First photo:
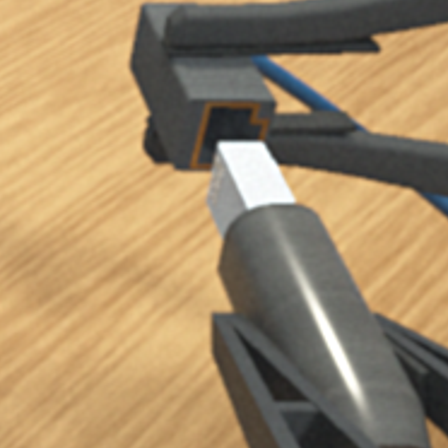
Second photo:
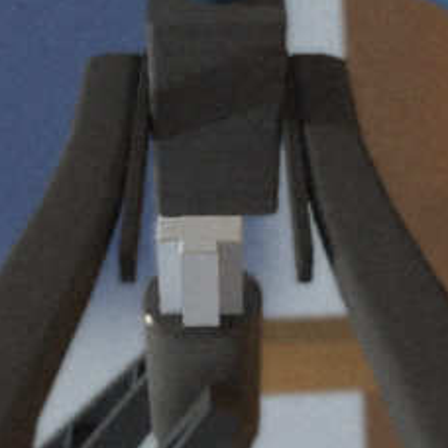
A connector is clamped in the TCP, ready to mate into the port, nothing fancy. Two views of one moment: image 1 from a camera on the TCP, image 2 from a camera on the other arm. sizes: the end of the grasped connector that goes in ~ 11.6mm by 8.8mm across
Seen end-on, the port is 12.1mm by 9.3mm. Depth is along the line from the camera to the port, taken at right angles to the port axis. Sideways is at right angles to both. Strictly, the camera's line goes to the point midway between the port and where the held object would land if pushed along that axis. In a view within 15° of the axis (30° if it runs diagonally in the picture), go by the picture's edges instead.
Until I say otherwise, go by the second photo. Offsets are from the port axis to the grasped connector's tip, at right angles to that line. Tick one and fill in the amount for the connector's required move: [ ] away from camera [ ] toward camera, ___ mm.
Toward camera, 2.8 mm
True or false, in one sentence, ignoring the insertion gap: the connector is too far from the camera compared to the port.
True, it is too far from the camera.
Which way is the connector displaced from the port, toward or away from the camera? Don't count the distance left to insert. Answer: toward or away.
away
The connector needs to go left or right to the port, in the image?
Right
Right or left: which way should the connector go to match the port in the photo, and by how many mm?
Right, 2.1 mm
